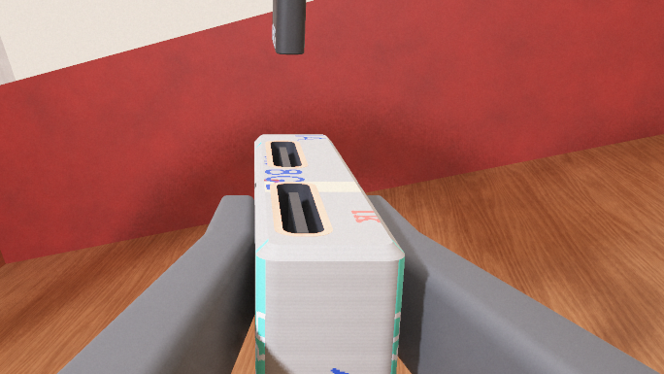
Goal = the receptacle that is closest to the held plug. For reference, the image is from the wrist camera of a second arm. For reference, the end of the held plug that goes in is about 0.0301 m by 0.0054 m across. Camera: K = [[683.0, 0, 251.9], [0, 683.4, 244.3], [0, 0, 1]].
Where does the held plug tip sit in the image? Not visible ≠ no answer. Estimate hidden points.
(286, 46)
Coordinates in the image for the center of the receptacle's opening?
(284, 153)
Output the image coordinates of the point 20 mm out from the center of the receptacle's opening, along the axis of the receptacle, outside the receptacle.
(286, 59)
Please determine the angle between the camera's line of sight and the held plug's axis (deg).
84°
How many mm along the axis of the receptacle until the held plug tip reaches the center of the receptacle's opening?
22.6 mm
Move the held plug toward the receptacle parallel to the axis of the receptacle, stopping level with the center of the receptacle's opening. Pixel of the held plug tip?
(285, 155)
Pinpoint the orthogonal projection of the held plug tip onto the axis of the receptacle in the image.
(286, 46)
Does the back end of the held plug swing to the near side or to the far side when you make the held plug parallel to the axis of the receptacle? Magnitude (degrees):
Far side, 4°
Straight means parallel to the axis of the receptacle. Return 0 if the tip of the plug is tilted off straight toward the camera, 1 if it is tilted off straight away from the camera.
1
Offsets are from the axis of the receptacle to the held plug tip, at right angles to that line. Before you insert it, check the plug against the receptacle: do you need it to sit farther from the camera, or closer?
Farther
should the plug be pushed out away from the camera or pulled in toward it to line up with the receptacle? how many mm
pushed out away from the camera, 2.6 mm
